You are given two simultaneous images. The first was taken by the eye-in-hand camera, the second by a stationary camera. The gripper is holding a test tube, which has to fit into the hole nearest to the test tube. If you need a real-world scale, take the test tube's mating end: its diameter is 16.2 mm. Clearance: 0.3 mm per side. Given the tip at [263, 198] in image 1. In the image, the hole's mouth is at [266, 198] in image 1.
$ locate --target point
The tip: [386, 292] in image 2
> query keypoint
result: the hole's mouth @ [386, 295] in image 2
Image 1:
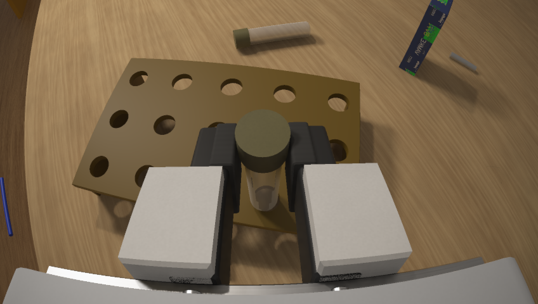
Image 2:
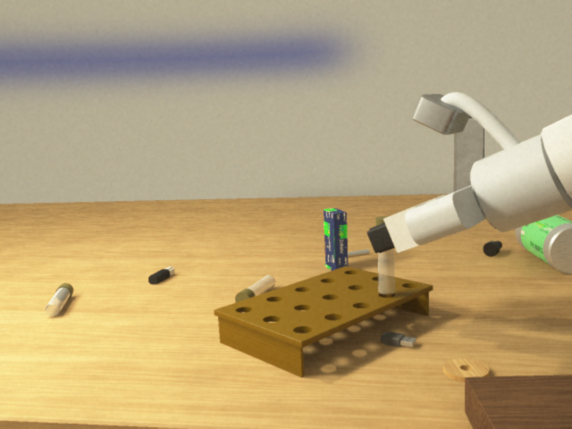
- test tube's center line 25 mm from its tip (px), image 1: [263, 183]
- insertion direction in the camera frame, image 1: [-0.01, 0.43, 0.90]
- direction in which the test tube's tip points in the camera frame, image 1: [-0.01, 0.43, 0.90]
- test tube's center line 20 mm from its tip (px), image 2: [386, 273]
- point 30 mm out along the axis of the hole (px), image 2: [386, 266]
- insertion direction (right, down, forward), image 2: [0.05, 0.98, 0.18]
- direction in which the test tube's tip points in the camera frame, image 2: [0.05, 0.98, 0.18]
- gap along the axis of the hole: 3.3 mm
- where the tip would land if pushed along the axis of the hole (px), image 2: [386, 295]
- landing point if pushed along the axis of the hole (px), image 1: [263, 199]
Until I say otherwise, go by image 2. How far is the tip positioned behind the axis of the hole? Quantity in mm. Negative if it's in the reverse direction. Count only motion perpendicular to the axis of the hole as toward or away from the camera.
-1.7
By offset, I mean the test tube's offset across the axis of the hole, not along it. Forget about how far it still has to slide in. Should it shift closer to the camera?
No
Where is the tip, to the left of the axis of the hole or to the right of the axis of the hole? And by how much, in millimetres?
right, 0.2 mm
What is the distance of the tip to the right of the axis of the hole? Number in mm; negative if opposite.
0.2
